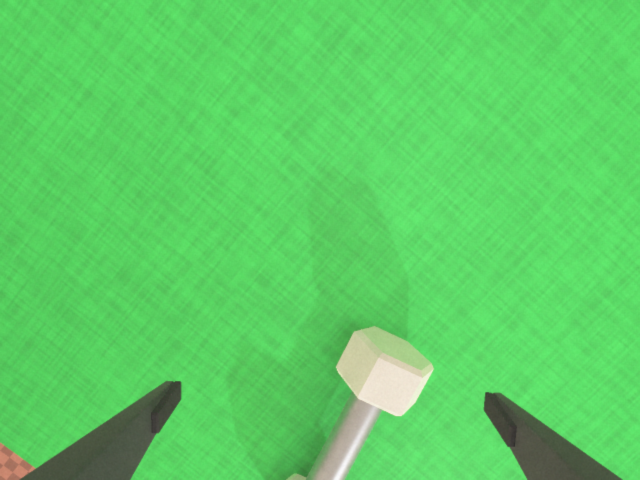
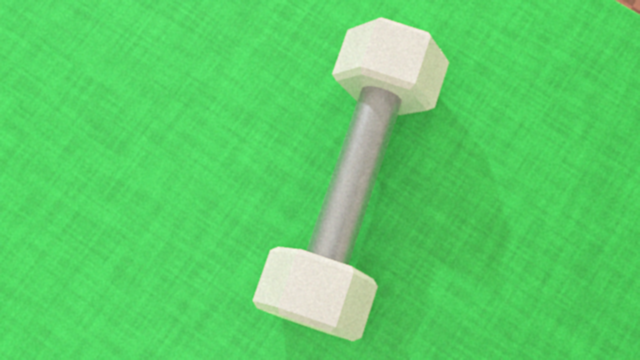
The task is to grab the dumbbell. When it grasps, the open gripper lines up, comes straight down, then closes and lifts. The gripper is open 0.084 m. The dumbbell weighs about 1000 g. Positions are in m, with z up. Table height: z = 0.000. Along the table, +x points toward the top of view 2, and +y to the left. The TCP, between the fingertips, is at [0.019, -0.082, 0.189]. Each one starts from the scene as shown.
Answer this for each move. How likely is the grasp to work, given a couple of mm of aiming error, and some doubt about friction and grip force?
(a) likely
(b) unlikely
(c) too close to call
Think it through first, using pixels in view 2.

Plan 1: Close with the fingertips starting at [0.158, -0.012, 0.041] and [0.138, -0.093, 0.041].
Open fingertips: [268, 151] and [421, 188]
Their height above the table: 0.041 m
Way in: clear.
Between the pads: nothing. They close 0.003 m short of it.
Answer: b

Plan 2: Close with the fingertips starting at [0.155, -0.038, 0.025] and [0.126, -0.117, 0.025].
Open fingertips: [316, 164] and [460, 215]
Their height above the table: 0.025 m
Way in: clear.
The fingers overlap it by 0.013 m from their tips.
Width at the pads: 0.023 m
Once gripped, the pads press on it head-on.
Weight: about 1000 g
Center of mass: [354, 177], 0.000 m horizontally from the middle of where it's gripped
The pads can hold that.
Answer: a
